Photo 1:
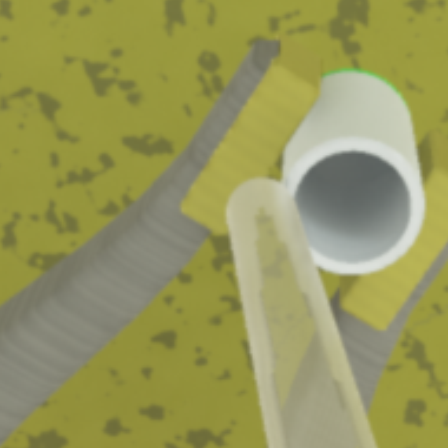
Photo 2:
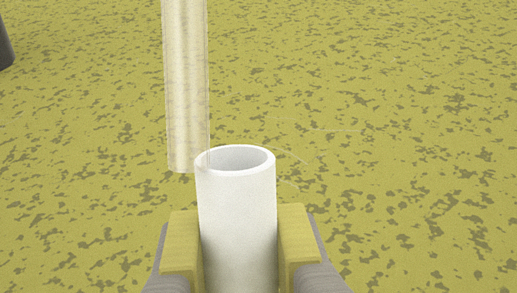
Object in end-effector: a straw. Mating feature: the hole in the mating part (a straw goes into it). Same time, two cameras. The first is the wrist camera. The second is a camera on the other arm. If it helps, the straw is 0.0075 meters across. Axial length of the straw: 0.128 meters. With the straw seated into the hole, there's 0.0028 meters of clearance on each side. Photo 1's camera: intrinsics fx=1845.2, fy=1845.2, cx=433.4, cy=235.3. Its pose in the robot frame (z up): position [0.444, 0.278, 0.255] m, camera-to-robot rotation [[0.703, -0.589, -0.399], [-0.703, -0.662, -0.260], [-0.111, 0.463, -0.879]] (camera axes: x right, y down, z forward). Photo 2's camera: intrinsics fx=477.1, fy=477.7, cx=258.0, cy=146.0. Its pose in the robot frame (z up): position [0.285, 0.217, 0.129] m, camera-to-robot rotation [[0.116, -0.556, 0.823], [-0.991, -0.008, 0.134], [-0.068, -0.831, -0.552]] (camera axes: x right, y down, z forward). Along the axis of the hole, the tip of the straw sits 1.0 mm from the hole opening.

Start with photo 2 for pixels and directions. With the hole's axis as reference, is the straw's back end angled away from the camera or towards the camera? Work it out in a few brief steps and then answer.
If it were straight, the straw would be seen about 68° from end-on
It's seen about 73° from end-on
Its back end leans 73 - 68 = 5° away from the camera, so its tip points towards the camera
=> away
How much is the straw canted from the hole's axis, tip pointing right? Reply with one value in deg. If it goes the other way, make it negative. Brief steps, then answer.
Tip at (189, 166)
20 mm back along its center line: (185, 54)
If it were straight, that would be at (178, 56)
The difference has a component of 6.6 px right
At about 5.98 px/mm, that's 6.6 / 5.98 = 1.1 mm
Its back end leans asin(1.1 / 20) = 3° that way, so its tip points left
=> -3
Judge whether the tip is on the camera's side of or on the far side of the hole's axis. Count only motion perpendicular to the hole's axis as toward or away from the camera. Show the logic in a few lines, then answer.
Photo 2: tip at (189, 166), hole at (234, 157)
Photo 1: tip at (261, 211), hole at (352, 207)
Let g be the gap along the axis, d the offset away from photo 2's camera, and s the offset to the right in photo 2
s ≈ -8.5 mm
In photo 2 it looks -1.1 mm out along the axis: 0.93 g + 0.37 d + 0.02 s = -1.1
In photo 1 it looks 0.0 mm out along the axis: 0.3 g - 0.8 d + 0.51 s = 0.0
Solving: g = 1.0 mm, d = -5.0 mm
=> camera's side
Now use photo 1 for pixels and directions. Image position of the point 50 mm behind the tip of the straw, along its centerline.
(299, 359)
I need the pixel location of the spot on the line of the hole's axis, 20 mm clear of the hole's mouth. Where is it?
(354, 268)
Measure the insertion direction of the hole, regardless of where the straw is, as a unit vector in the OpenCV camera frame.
[-0.05, -0.32, 0.95]
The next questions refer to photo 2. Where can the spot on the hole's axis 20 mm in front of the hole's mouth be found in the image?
(228, 54)
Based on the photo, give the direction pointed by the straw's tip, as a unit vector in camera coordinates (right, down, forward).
[0.00, 0.97, 0.25]
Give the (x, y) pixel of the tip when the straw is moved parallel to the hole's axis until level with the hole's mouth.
(189, 171)
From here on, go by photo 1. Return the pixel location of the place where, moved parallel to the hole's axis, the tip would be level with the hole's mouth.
(261, 208)
